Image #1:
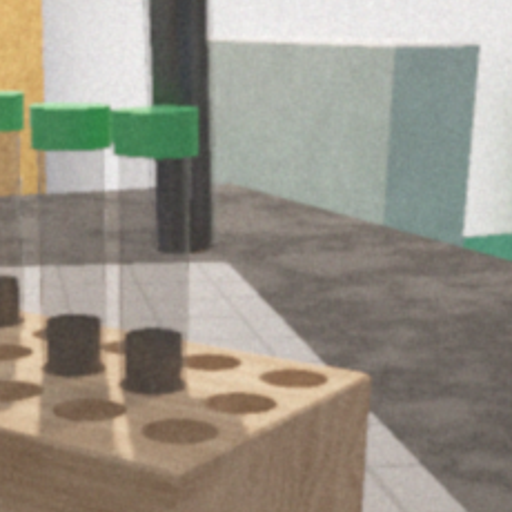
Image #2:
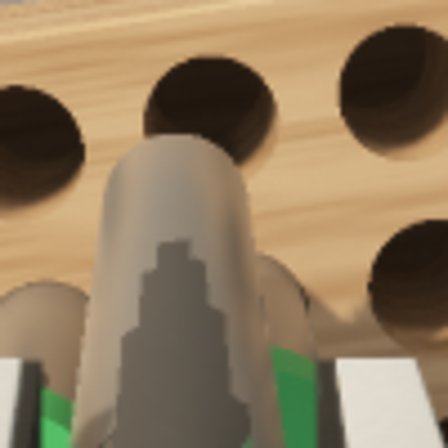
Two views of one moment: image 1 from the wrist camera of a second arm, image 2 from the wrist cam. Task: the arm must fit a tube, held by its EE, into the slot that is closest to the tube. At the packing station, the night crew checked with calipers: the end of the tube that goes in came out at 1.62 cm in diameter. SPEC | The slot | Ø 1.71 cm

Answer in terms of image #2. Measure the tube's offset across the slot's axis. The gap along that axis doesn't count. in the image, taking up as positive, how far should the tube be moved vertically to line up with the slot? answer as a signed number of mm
+4.9 mm
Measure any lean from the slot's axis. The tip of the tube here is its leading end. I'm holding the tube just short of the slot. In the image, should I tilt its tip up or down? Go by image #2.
Down
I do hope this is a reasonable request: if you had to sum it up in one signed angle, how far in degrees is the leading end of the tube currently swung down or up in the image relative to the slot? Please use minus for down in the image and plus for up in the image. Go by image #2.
+4°
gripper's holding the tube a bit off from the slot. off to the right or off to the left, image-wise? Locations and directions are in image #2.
to the left
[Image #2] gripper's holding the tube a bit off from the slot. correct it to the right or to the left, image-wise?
to the right
